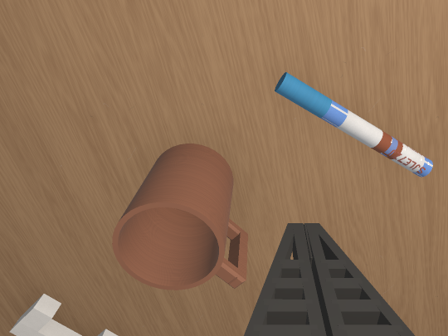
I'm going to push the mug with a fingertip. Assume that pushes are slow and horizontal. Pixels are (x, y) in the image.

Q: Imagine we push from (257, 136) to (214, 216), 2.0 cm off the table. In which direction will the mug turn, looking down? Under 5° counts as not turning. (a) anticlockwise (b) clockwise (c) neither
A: b
